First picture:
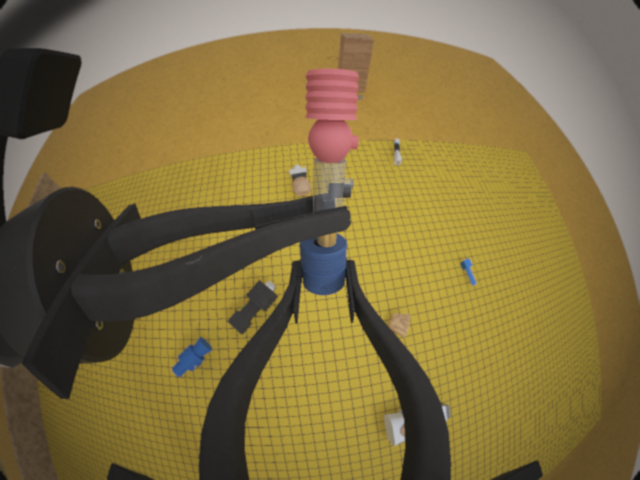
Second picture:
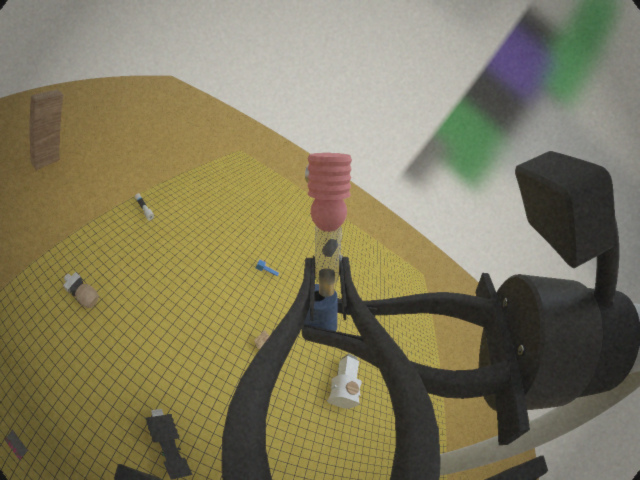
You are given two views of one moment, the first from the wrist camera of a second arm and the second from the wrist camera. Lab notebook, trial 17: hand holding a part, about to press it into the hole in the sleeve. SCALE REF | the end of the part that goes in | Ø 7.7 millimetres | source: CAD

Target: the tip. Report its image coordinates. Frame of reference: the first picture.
[326, 242]
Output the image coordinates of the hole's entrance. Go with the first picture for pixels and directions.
[323, 241]
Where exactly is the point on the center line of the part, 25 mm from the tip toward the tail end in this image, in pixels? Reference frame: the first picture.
[328, 184]
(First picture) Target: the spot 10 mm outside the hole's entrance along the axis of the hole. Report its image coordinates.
[323, 220]
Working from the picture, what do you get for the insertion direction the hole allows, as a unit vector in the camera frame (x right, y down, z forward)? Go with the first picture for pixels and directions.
[0.02, 0.86, 0.50]
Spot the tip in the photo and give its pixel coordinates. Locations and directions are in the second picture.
[326, 292]
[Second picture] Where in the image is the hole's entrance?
[317, 295]
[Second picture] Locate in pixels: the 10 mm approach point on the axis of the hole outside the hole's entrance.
[316, 279]
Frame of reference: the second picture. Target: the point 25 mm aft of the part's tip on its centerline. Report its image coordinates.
[327, 247]
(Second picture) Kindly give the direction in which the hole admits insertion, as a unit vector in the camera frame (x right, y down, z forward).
[0.04, 0.89, 0.45]
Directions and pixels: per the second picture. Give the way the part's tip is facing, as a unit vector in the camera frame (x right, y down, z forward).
[-0.01, 0.90, 0.44]
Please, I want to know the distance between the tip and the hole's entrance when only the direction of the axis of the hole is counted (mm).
2
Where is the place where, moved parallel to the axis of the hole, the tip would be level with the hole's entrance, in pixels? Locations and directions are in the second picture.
[326, 295]
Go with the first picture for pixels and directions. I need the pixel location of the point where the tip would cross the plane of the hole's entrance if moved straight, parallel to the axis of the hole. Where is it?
[326, 247]
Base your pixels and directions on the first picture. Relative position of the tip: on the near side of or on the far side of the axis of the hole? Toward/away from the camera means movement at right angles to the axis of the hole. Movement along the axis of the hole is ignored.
near side
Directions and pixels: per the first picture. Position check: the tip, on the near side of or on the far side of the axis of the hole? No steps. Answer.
near side
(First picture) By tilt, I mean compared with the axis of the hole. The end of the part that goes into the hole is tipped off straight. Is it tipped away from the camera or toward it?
away
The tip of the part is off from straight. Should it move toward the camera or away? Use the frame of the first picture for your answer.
toward
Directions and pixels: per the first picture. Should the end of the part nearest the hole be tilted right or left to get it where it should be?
right
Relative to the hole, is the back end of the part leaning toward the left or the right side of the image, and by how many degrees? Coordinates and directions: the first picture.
Toward the right side, 2 degrees
